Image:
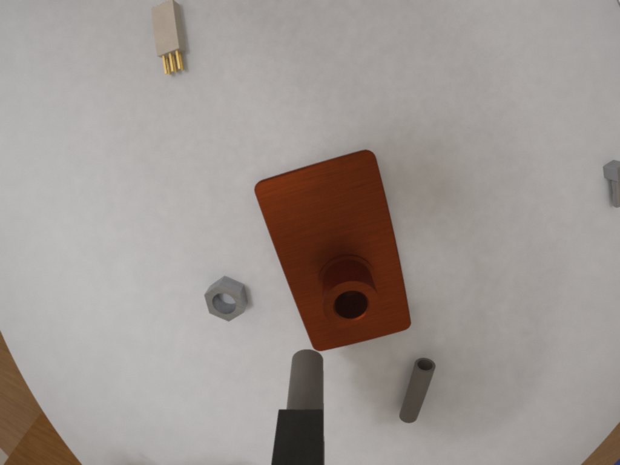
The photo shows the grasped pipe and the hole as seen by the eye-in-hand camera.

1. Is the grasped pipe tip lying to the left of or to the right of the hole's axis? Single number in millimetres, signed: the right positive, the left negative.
-19
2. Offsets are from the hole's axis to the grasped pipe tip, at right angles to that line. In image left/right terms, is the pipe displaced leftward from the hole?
Yes
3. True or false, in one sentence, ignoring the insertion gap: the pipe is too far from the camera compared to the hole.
True, it is too far from the camera.
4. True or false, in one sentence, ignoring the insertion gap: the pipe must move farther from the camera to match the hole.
False, it must not move farther from the camera.
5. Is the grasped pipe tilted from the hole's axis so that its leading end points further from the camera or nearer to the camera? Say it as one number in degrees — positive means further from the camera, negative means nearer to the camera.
0
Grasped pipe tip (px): [307, 360]
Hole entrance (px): [351, 306]
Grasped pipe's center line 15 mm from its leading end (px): [306, 386]
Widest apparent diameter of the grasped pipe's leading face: 31 px
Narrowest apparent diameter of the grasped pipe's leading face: 22 px
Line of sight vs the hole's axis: 33 degrees
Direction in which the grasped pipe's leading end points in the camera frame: [0.03, -0.32, 0.95]
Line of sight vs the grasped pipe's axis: 43 degrees
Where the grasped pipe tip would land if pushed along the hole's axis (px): [308, 341]
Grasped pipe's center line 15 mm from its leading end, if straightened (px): [306, 386]
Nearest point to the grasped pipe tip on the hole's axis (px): [354, 323]
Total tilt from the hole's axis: 0 degrees
